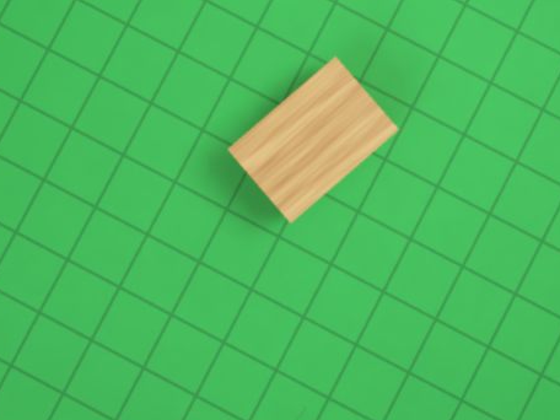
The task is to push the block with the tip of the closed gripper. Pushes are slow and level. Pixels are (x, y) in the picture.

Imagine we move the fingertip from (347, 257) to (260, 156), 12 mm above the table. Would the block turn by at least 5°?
Yes.
